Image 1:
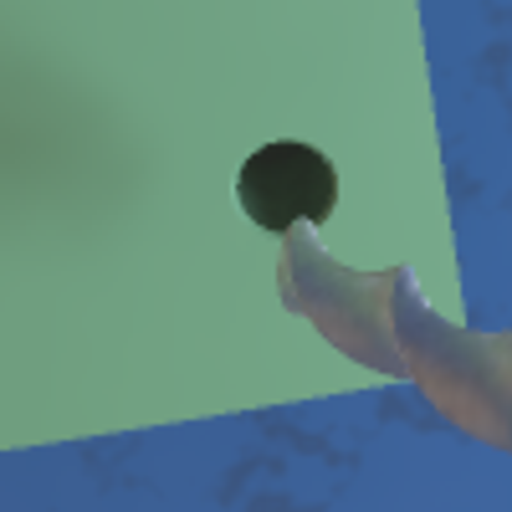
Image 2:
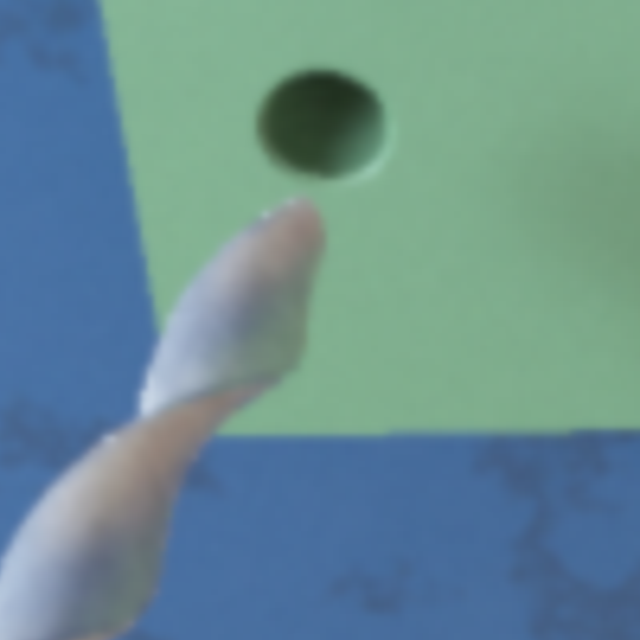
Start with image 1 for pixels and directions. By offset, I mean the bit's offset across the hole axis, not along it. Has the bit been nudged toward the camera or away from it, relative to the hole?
Away from it

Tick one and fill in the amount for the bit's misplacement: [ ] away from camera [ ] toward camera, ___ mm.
Away from camera, 1.4 mm

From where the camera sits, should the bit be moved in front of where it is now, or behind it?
in front

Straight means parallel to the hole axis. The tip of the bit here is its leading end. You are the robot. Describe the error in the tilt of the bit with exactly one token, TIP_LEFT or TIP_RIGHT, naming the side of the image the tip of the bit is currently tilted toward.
TIP_LEFT

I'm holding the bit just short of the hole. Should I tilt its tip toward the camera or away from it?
Toward the camera.

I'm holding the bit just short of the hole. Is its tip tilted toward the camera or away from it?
Away from the camera.

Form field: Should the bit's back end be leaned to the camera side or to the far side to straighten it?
The back end should be leaned 5° to the far side.
